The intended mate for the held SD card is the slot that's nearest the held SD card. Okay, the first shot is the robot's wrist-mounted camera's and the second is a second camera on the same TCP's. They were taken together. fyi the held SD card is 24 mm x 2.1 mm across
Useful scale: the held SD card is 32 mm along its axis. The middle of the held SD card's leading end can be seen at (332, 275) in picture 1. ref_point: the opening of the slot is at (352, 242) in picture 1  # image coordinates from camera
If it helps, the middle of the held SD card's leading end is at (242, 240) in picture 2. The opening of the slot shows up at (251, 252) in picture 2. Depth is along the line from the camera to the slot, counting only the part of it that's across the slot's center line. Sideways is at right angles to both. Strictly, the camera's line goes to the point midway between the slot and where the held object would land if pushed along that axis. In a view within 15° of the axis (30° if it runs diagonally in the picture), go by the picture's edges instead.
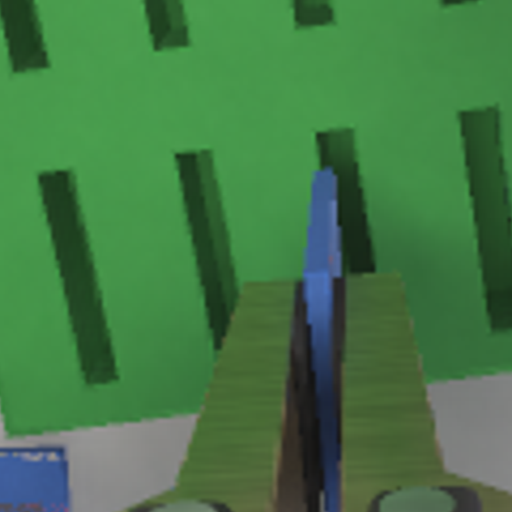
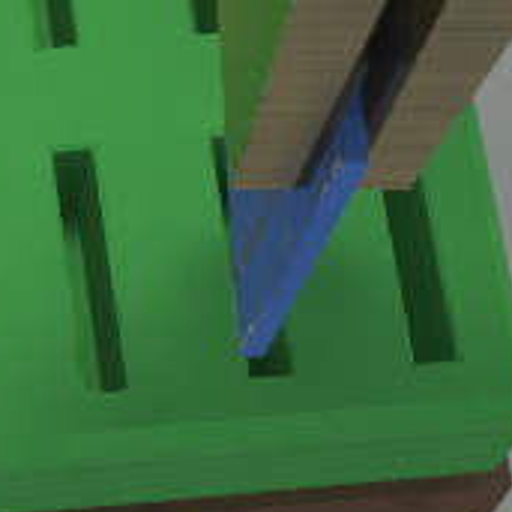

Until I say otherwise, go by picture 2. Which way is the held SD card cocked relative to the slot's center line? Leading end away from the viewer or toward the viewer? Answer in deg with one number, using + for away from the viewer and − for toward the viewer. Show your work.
If it were straight, the held SD card would be seen about 32° from end-on
It's seen about 33° from end-on
Its tail end leans 33 - 32 = 1° away from the viewer, so its leading end points toward the viewer
Answer: -1
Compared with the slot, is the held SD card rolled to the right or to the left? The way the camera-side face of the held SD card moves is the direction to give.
left
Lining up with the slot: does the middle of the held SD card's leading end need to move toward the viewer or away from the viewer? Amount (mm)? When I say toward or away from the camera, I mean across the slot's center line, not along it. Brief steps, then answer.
Picture 2: leading end at (242, 240), slot at (251, 252)
Picture 1: leading end at (332, 275), slot at (352, 242)
Let g be the gap along the axis, d the offset away from picture 2's camera, and s the offset to the right in picture 2
s ≈ -1.2 mm
In picture 2 it looks 0.7 mm out along the axis: 0.52 g + 0.85 d + 0.01 s = 0.7
In picture 1 it looks 3.7 mm out along the axis: 0.33 g - 0.91 d + 0.24 s = 3.7
Solving: g = 5.4 mm, d = -2.4 mm
Answer: 2.4 mm away
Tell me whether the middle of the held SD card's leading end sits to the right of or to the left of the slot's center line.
left
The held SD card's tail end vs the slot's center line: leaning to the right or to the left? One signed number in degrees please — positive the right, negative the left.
1
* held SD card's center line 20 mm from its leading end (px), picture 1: (329, 347)
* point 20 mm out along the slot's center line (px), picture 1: (345, 310)
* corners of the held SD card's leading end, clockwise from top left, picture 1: (313, 169), (333, 168), (350, 376), (331, 377)
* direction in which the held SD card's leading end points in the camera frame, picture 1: [0.02, -0.28, 0.96]
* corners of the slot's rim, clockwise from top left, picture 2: (210, 135), (251, 131), (293, 373), (250, 376)
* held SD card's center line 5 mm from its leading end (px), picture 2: (255, 211)
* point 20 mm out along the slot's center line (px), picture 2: (301, 135)
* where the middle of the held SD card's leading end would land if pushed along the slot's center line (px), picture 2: (230, 268)
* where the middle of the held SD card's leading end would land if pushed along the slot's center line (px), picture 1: (334, 258)
